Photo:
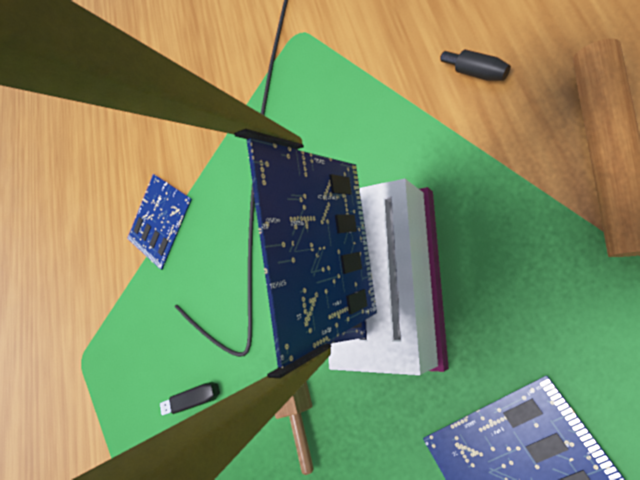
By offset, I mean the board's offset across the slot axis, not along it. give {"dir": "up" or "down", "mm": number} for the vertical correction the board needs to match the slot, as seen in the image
{"dir": "down", "mm": 8.4}
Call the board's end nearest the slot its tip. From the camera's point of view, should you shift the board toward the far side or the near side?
The near side
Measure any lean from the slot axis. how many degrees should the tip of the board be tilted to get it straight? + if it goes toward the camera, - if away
+4°
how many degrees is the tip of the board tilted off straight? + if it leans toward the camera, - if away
-4°
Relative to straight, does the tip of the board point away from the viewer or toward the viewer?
away
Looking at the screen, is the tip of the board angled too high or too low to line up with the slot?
Too high
